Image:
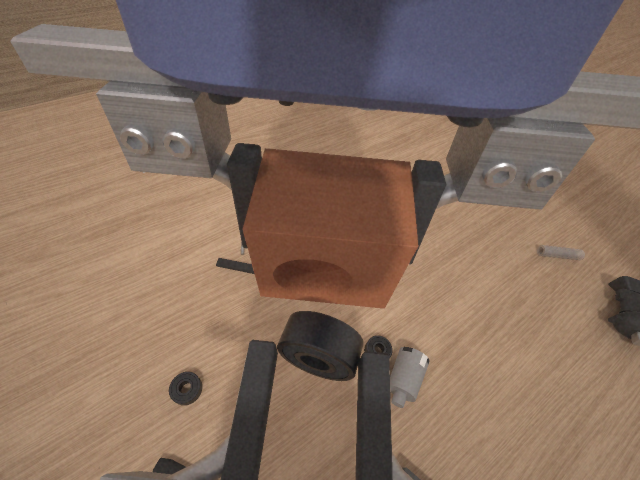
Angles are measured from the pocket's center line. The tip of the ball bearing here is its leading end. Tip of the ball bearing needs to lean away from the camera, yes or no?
No

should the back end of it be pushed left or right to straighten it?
right

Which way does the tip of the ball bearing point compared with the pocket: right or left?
Right

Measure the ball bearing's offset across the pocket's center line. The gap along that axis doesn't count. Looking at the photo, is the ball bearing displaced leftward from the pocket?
No

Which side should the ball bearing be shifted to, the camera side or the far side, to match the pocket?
The camera side, 5 mm.
